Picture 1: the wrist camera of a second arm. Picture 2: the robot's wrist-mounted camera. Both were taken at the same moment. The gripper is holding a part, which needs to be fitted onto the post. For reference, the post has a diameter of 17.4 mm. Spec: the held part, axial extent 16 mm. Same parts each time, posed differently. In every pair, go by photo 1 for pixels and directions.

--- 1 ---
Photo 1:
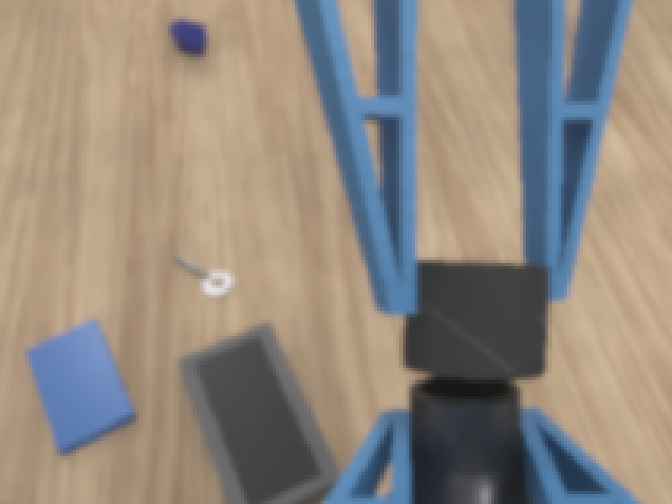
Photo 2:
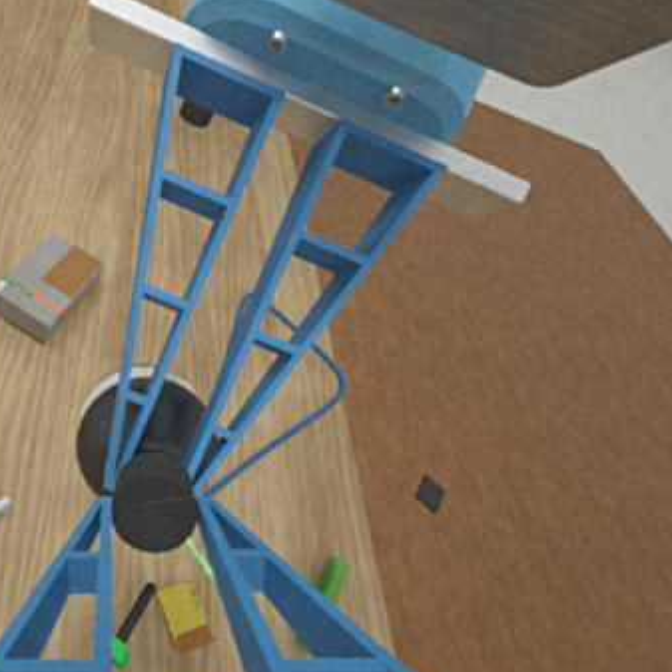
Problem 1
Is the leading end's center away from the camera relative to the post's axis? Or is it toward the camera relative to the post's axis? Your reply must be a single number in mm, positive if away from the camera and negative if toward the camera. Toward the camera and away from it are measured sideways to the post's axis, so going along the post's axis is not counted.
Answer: -1.3
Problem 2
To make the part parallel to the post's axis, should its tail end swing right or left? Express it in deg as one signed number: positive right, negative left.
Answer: -3.2
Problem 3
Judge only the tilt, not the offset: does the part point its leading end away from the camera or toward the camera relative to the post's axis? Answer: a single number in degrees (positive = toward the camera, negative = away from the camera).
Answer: 4.4

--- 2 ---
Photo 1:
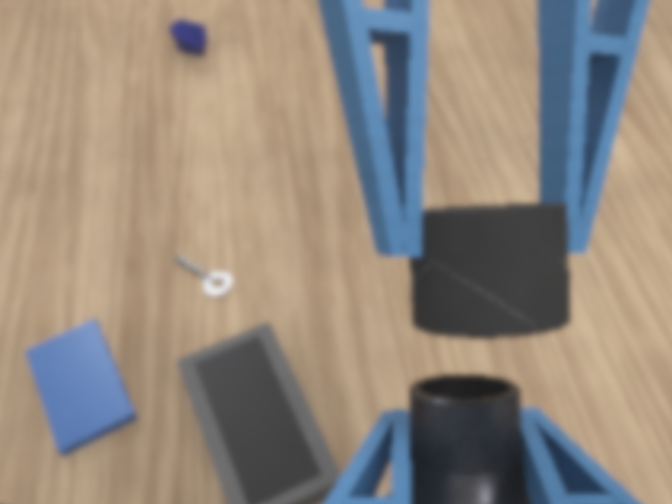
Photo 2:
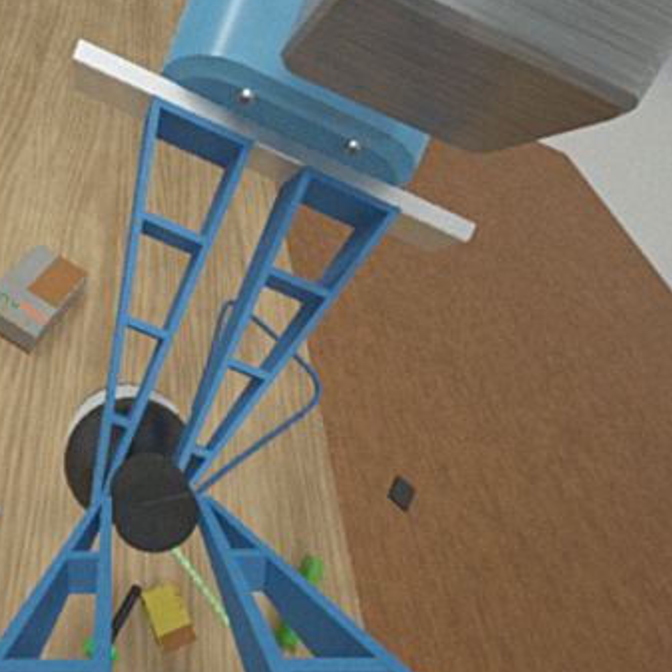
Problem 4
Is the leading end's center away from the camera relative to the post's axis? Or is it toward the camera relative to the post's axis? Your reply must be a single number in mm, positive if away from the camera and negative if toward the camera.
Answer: -10.5
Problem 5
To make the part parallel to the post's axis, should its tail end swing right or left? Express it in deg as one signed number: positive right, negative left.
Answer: 1.7
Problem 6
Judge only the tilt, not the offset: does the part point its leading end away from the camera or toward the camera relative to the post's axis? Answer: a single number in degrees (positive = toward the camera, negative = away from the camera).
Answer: -1.0

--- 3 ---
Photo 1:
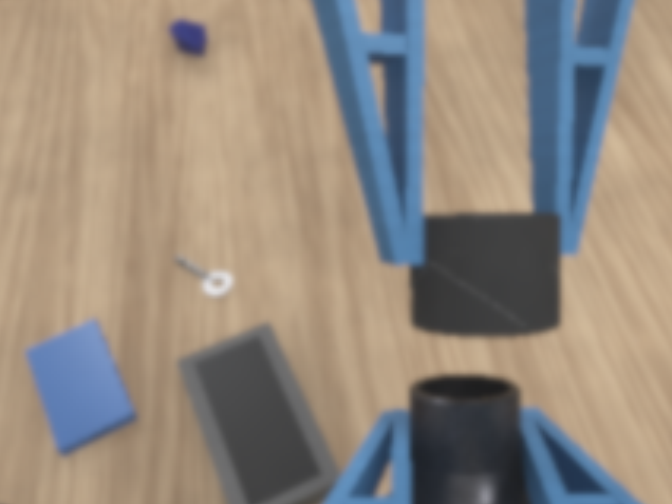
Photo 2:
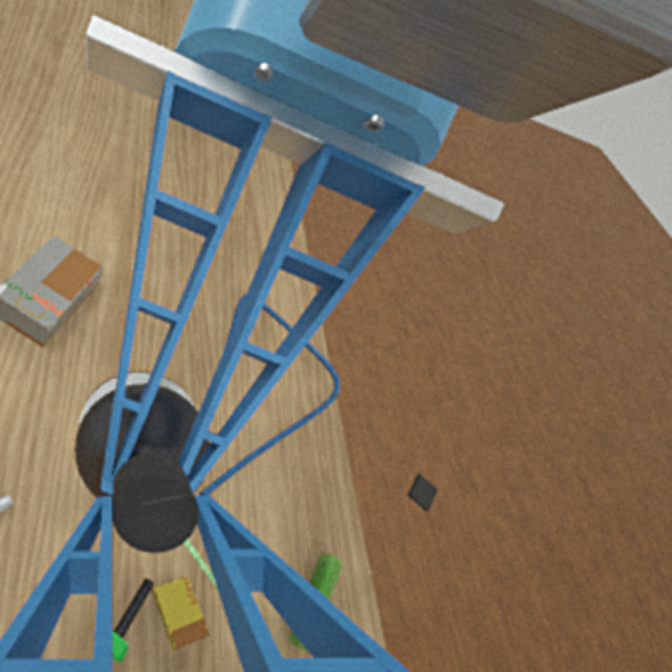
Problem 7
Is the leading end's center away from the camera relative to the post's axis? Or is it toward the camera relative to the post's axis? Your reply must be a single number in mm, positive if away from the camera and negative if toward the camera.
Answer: -4.9
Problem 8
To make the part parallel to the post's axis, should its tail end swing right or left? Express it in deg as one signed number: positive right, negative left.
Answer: 0.0
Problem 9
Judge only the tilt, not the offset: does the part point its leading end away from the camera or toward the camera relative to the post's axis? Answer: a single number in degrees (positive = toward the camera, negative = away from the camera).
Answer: 0.0
